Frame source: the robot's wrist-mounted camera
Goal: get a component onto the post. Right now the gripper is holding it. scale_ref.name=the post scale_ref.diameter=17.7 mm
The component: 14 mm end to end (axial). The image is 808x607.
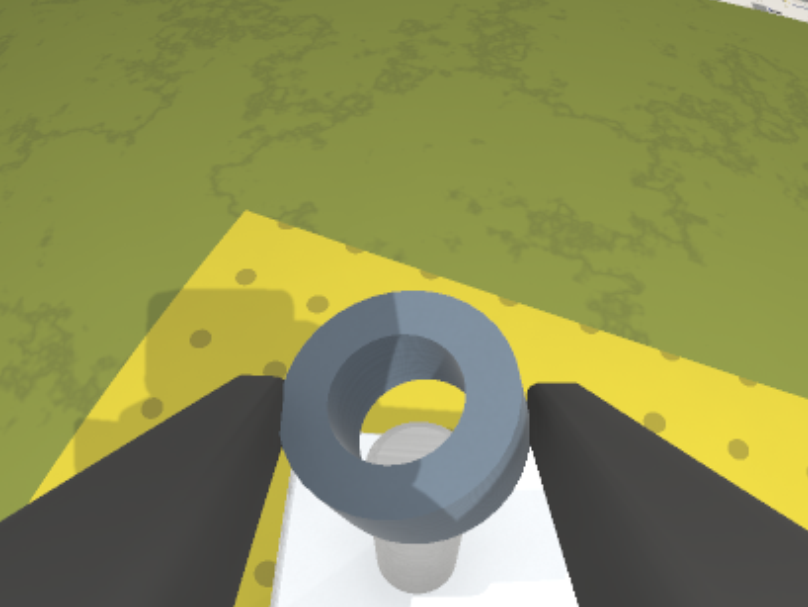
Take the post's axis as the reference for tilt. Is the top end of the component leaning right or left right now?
Left
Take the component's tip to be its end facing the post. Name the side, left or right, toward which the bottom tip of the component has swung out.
right
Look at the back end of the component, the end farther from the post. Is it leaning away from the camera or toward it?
Toward it
